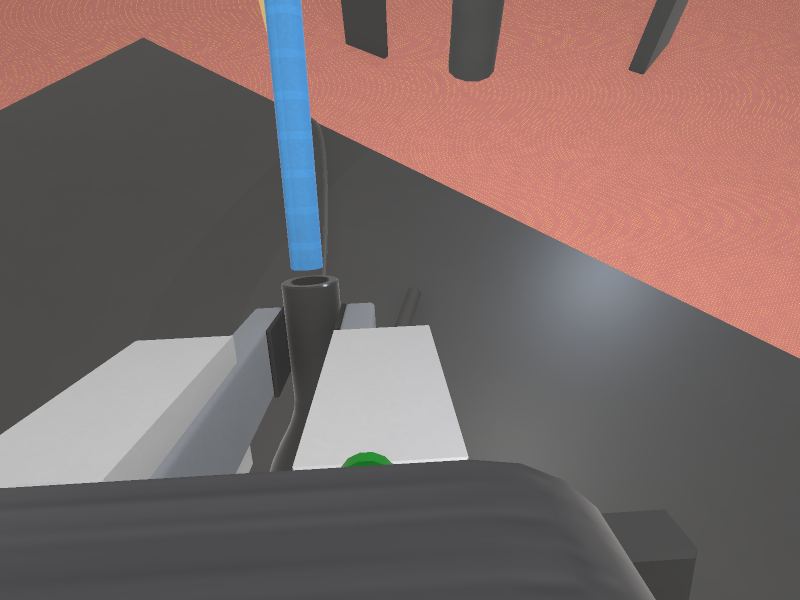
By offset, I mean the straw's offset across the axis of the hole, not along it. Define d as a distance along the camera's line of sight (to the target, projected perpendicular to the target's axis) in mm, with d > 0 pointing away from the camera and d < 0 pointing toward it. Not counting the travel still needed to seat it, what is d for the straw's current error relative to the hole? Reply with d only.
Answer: 4.5

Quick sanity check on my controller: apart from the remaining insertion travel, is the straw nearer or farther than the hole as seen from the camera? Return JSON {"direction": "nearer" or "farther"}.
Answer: {"direction": "farther"}
